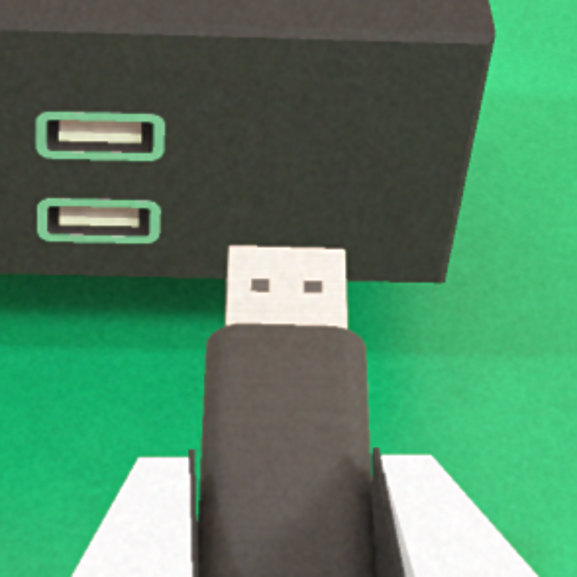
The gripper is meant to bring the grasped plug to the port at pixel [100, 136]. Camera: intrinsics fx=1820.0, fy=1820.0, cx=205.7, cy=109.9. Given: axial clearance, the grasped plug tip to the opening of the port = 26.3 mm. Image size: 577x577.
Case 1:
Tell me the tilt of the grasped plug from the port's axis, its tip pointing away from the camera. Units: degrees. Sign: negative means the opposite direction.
1
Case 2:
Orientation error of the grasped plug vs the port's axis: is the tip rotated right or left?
Right
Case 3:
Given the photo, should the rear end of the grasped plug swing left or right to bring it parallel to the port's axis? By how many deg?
Right, 3 deg
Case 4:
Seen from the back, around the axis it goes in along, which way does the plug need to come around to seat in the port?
Clockwise
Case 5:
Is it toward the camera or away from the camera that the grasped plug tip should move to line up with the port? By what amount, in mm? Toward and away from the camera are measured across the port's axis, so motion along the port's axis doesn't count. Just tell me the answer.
Away, 6.3 mm
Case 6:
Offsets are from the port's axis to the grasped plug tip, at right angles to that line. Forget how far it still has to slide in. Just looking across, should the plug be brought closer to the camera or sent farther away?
farther away
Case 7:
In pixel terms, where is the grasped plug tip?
(285, 261)
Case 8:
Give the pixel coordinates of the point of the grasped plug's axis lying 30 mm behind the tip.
(285, 497)
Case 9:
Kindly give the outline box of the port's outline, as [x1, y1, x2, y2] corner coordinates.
[46, 119, 154, 153]
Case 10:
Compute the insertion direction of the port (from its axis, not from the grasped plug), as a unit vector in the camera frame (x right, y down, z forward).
[-0.02, -0.67, 0.74]
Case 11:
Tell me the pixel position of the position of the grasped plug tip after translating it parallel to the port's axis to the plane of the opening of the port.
(274, 93)
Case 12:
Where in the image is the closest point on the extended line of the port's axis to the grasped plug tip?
(93, 305)
